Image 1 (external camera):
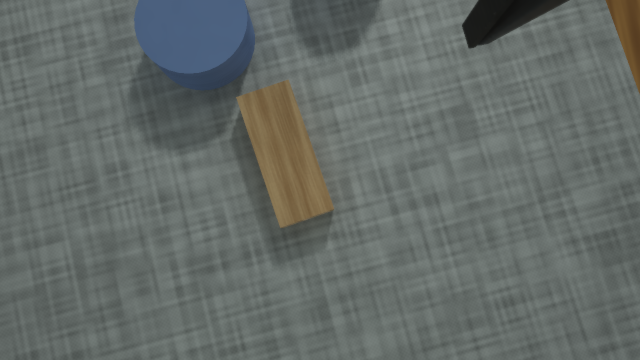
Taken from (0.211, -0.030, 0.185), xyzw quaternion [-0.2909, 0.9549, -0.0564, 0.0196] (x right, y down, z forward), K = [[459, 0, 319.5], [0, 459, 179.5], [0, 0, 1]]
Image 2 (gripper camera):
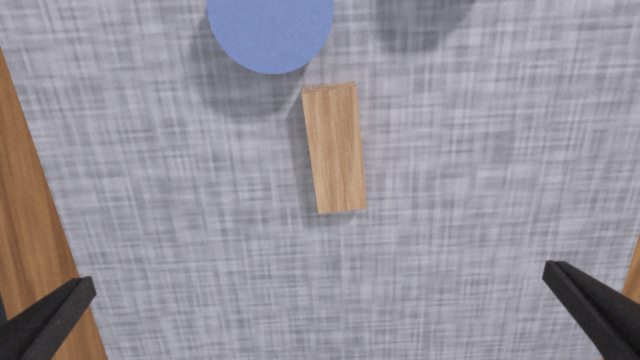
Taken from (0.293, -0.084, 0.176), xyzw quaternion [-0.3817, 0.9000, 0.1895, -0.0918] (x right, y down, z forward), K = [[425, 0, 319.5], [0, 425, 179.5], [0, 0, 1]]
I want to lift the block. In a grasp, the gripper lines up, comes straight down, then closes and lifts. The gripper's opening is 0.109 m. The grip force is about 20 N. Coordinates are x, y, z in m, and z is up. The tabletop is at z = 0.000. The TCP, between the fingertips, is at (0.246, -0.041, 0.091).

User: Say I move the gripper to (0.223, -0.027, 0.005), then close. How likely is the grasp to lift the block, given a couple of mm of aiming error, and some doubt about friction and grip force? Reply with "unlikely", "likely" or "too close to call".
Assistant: too close to call

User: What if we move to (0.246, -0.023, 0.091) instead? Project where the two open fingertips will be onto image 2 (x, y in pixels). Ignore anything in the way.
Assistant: (53, 324) and (478, 309)

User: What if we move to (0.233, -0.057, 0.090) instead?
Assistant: (179, 274) and (622, 258)

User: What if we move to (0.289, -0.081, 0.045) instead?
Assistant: (121, 15) and (501, 3)

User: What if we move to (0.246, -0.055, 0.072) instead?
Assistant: (157, 210) and (550, 196)

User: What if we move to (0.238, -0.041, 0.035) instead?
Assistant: (184, 199) and (478, 190)

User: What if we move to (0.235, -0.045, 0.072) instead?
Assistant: (164, 254) and (538, 241)
